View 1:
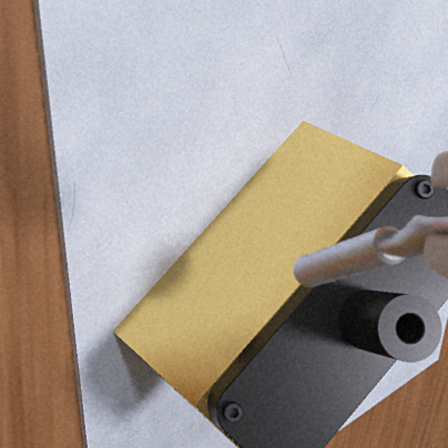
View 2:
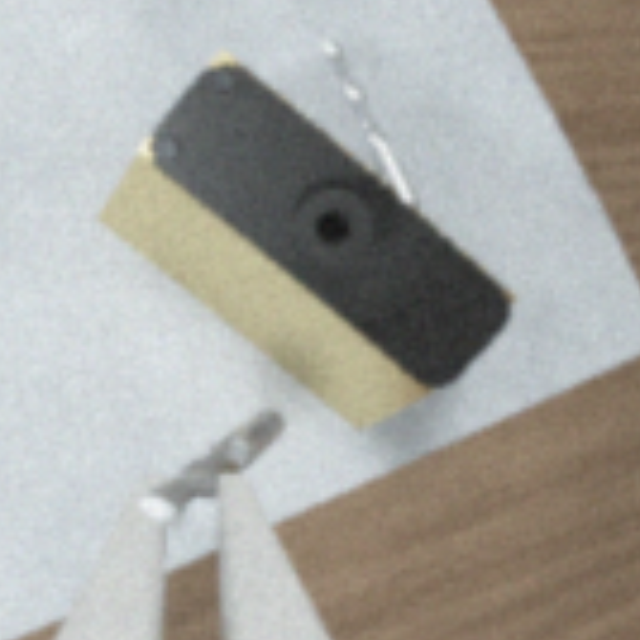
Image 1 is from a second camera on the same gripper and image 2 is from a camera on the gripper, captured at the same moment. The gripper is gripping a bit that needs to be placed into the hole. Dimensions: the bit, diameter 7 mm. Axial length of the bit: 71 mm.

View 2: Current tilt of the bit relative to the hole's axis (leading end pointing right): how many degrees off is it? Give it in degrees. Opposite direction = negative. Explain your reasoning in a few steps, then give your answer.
Leading end at (269, 424)
50 mm back along its center line: (202, 479)
If it were straight, that would be at (260, 518)
The difference has a component of 58.9 px left
At about 6.3 px/mm, that's 58.9 / 6.3 = 9.3 mm
Its tail end leans asin(9.3 / 50) = 11° that way, so its leading end points right
Answer: +11

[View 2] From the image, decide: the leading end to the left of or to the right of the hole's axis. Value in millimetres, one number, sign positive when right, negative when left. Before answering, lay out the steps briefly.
Leading end at (269, 424), hole at (333, 227)
Gap along the axis ≈ 24.0 mm
Pushed straight in, it lands at (272, 392)
Its miss has a component of 56.6 px left
Scale that way ≈ 4.6 px/mm
Offset = 56.6 / 4.6 = 12.3 mm
Answer: -12.3

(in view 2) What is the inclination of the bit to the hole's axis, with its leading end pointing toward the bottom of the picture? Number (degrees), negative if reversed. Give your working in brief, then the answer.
Leading end at (269, 424)
50 mm back along its center line: (202, 479)
If it were straight, that would be at (260, 518)
The difference has a component of 34.4 px toward the top of the picture
At about 5.83 px/mm, that's 34.4 / 5.83 = 5.9 mm
Its tail end leans asin(5.9 / 50) = 7° that way, so its leading end points toward the bottom of the picture
Answer: +7

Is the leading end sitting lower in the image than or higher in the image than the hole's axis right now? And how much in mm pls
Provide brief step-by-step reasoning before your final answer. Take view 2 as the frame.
Leading end at (269, 424), hole at (333, 227)
Gap along the axis ≈ 24.0 mm
Pushed straight in, it lands at (272, 392)
Its miss has a component of 166.5 px toward the bottom of the picture
Scale that way ≈ 4.46 px/mm
Offset = 166.5 / 4.46 = 37.3 mm
Answer: Lower, 37.3 mm
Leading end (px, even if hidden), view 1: (306, 271)
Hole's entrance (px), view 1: (410, 328)
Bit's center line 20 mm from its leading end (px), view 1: (356, 255)
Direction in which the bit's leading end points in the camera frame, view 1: [-0.25, 0.25, 0.94]
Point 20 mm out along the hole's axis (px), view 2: (336, 240)
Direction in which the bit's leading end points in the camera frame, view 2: [0.28, -0.22, 0.93]
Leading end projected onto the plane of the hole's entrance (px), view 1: (270, 269)

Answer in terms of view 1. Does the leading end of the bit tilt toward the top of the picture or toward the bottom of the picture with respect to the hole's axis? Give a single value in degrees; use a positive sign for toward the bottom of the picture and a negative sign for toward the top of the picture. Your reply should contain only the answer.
+11

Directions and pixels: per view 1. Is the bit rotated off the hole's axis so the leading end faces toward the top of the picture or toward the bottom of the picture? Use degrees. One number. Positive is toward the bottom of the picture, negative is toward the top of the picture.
+11

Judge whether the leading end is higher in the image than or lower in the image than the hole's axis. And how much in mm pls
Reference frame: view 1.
Higher, 9.5 mm

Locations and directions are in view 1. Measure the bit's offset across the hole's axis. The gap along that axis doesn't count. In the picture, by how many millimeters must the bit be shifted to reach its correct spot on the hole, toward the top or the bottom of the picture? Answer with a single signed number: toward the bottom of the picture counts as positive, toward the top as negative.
+9.5 mm
